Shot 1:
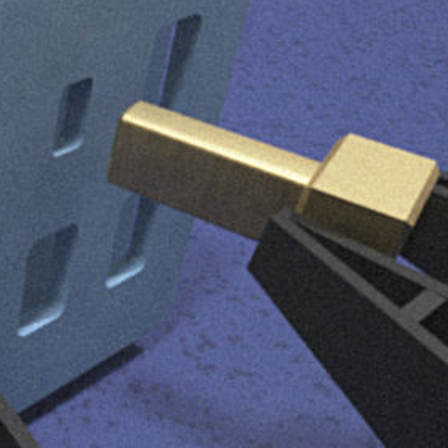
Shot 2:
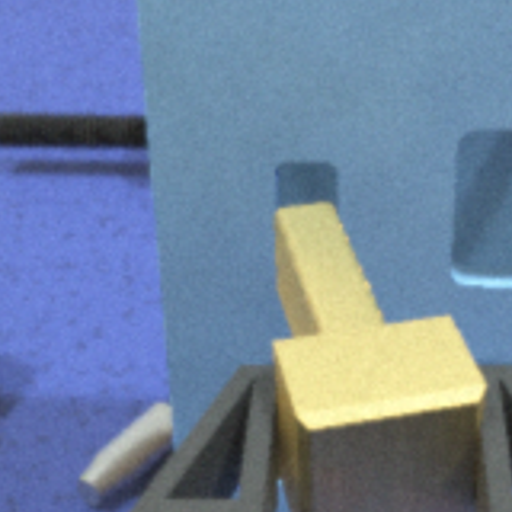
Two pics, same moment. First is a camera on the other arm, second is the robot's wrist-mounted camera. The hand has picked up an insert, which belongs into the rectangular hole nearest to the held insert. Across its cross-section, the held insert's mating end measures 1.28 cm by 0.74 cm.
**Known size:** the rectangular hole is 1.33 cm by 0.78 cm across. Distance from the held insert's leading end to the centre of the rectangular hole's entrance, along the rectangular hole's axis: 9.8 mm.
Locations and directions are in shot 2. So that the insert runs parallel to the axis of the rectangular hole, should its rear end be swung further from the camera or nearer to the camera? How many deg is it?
2° nearer
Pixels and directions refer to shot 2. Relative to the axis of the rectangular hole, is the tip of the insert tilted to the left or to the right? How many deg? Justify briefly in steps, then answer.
Tip at (304, 246)
30 mm back along its center line: (363, 401)
If it were straight, that would be at (289, 394)
The difference has a component of 74.8 px to the right
At about 9.82 px/mm, that's 74.8 / 9.82 = 7.6 mm
Its rear end leans asin(7.6 / 30) = 15° that way, so its tip points to the left
Final answer: 15° left
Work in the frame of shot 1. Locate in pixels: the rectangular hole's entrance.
(72, 117)
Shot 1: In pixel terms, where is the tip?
(119, 140)
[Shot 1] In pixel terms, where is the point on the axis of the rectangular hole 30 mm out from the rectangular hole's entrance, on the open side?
(231, 193)
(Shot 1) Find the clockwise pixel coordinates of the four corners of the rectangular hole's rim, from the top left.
(61, 87), (94, 74), (82, 145), (51, 158)
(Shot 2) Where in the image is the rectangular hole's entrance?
(307, 208)
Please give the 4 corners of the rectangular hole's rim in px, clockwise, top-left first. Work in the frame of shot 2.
(275, 161), (337, 161), (337, 253), (278, 252)
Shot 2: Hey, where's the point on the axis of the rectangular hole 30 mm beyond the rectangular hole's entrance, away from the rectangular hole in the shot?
(294, 339)
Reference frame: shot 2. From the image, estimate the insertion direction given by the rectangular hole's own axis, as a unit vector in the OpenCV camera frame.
[0.00, -0.51, 0.86]
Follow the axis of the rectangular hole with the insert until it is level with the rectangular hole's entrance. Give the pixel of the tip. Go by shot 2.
(307, 209)
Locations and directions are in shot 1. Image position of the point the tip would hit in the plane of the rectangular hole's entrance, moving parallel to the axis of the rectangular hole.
(72, 117)
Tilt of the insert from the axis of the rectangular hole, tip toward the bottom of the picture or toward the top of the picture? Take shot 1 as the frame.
down
